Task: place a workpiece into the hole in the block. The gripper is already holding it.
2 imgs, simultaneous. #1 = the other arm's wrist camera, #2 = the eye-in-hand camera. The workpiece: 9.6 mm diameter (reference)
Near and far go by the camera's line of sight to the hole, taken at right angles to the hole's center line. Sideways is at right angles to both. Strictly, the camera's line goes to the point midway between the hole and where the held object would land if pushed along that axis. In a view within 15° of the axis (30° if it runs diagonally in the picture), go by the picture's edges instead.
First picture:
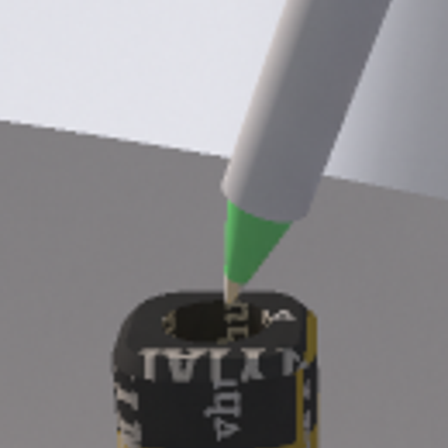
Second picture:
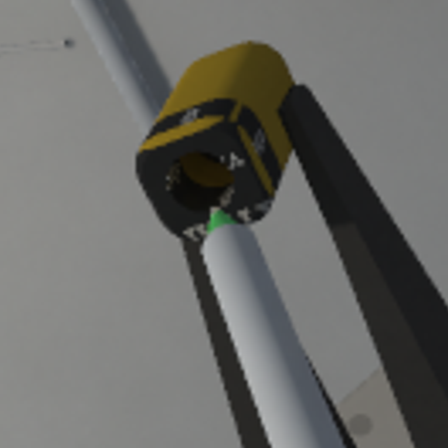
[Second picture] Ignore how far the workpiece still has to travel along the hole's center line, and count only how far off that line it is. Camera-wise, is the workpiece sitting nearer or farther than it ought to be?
farther

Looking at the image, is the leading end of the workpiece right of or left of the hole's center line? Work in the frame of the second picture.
right

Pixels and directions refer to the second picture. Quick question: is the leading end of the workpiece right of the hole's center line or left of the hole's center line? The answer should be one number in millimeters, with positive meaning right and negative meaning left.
+4.3

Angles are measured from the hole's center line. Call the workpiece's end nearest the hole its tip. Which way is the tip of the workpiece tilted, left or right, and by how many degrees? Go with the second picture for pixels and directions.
Left, 20.9 degrees

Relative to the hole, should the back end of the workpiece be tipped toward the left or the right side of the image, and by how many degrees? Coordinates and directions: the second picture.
Toward the left side, 20.9 degrees

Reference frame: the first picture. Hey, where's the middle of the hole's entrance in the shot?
[216, 321]

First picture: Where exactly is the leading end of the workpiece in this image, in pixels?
[228, 301]

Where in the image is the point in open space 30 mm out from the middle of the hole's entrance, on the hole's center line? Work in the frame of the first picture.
[206, 64]

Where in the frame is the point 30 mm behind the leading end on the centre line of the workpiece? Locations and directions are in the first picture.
[313, 65]

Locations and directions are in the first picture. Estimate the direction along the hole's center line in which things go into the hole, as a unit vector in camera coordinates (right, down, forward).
[0.00, 0.84, 0.54]

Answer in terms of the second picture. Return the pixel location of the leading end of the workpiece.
[214, 208]

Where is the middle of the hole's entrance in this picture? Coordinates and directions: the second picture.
[200, 182]

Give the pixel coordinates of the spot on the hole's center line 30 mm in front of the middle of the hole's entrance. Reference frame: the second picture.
[162, 264]

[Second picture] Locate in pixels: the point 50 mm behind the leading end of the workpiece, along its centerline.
[276, 367]

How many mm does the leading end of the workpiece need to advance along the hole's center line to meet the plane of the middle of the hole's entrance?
4.1 mm

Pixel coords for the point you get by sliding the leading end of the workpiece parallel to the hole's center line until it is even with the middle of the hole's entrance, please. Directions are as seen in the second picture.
[219, 198]

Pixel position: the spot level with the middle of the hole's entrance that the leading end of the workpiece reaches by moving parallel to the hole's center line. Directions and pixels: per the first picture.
[229, 335]

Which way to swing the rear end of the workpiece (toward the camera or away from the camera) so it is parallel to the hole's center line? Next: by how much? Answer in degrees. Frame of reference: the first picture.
away, 12.9 deg

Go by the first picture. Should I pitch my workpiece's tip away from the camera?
No.
